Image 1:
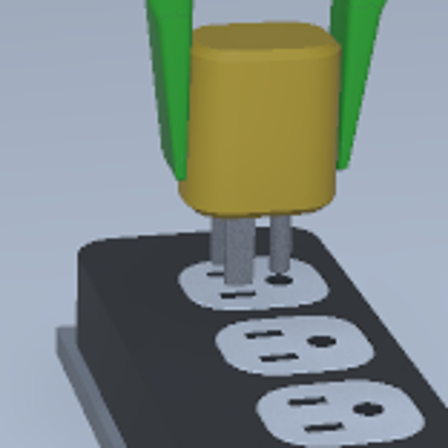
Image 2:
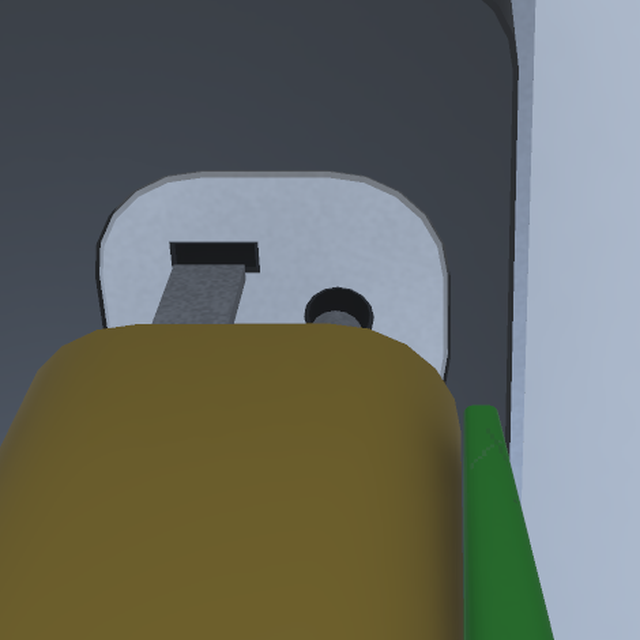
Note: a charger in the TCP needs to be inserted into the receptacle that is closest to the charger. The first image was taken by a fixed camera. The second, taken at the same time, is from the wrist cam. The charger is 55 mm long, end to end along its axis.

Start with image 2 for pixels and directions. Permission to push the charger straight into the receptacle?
Yes. It's lined up and straight, so slide it straight in.
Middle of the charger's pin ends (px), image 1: [253, 272]
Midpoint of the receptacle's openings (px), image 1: [253, 282]
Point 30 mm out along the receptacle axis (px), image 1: [257, 156]
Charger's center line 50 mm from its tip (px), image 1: [261, 59]
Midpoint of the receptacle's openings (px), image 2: [275, 317]
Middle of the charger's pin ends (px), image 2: [272, 330]
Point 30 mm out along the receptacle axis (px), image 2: [227, 530]
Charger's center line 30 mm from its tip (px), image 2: [224, 549]
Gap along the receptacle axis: 2.3 mm
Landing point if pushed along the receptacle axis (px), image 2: [275, 317]
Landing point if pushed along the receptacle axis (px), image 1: [253, 282]
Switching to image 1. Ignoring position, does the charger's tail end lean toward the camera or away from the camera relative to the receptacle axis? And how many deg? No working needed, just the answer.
Away, 0.6°
